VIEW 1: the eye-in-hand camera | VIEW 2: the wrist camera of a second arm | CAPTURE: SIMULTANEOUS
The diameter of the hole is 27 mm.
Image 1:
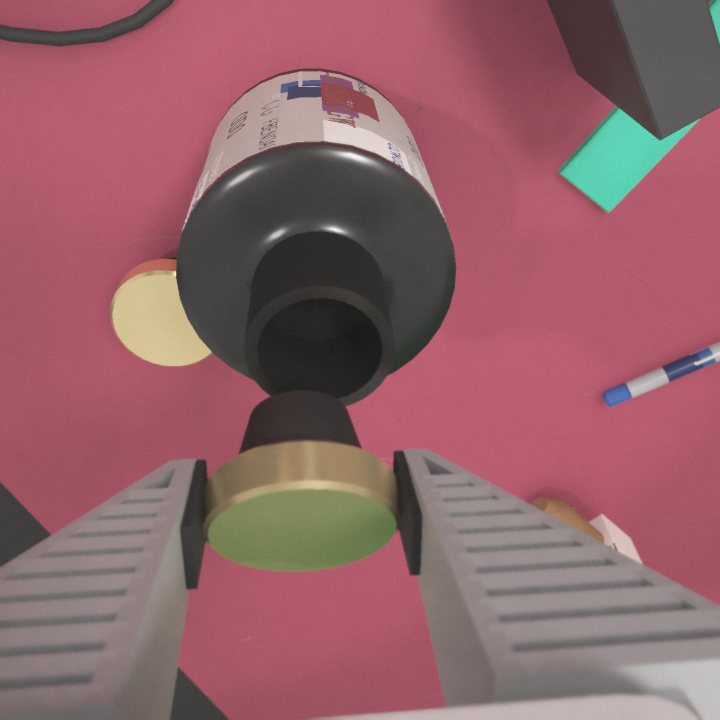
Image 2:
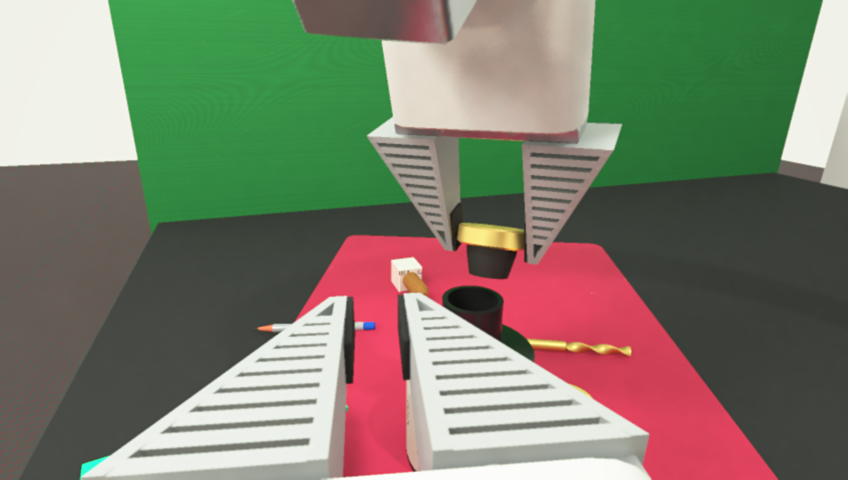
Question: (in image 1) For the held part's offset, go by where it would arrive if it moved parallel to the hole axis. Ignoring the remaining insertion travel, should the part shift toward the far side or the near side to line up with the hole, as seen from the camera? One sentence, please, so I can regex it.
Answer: It should shift toward the near side.
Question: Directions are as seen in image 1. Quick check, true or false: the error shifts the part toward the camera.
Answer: False
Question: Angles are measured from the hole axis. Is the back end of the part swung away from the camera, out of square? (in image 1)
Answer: Yes
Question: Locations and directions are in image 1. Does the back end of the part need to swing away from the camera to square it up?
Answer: No
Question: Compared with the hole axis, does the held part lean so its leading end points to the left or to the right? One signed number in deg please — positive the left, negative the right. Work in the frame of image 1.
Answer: 2
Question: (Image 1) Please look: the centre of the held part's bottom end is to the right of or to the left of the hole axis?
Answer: Left
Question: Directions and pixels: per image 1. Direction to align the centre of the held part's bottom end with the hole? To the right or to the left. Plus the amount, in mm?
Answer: 4.5 mm right
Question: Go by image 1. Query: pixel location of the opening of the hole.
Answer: (320, 352)
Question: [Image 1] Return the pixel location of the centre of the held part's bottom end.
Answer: (299, 419)
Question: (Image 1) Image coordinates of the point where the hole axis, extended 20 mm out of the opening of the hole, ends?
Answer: (322, 410)
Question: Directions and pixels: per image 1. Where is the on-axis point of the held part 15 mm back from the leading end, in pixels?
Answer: (301, 482)
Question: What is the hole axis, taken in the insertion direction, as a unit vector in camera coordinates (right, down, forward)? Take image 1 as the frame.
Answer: [-0.07, -0.58, 0.81]
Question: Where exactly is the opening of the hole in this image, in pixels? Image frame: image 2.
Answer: (472, 298)
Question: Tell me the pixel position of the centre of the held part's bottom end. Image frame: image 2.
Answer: (488, 275)
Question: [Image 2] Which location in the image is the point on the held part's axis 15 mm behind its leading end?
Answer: (491, 247)
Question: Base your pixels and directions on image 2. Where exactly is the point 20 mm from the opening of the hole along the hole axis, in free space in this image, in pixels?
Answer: (474, 264)
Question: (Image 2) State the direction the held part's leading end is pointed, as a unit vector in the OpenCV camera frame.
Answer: [-0.11, 0.99, 0.08]
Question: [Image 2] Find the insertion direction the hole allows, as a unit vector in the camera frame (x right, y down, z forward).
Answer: [-0.01, 0.94, 0.34]
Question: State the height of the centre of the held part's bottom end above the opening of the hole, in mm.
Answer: 10.5
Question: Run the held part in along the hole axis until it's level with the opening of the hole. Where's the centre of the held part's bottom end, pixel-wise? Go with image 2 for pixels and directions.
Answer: (487, 292)
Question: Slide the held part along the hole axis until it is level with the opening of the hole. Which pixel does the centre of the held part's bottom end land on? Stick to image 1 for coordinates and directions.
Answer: (300, 389)
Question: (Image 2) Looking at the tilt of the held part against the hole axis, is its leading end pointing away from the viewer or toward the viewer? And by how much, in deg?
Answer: 16° toward
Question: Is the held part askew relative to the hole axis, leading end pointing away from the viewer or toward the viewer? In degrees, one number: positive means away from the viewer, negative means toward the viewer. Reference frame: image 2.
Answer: -16
